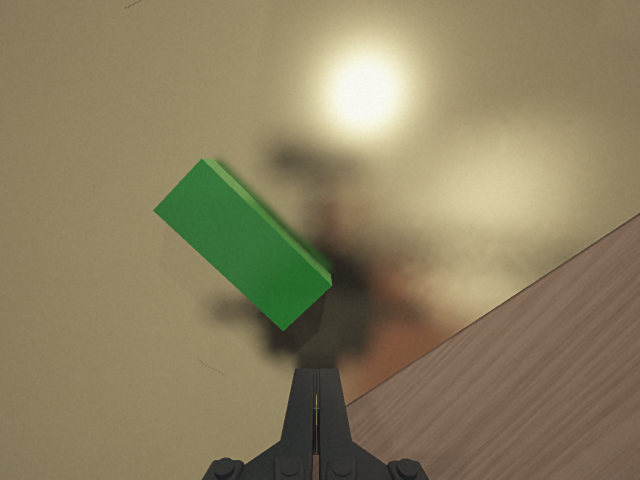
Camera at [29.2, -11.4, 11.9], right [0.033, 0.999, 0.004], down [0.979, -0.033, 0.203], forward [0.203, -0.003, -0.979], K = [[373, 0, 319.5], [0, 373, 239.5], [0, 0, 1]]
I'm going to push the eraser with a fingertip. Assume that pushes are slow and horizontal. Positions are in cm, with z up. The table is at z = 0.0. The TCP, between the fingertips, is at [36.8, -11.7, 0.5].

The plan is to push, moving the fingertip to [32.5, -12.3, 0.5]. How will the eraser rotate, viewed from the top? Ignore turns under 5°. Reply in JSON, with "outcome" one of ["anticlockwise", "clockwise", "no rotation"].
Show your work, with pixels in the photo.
The push goes from [316, 389] to [295, 271].
In the photo, it goes mostly up.
The center of mass is at [247, 244].
The push's line passes right of the center of mass.
Pushing up, right of the center of mass, turns it counterclockwise.
Answer: {"outcome": "anticlockwise"}

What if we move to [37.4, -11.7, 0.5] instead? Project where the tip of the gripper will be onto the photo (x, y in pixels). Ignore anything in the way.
[318, 407]

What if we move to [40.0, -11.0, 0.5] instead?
[341, 470]
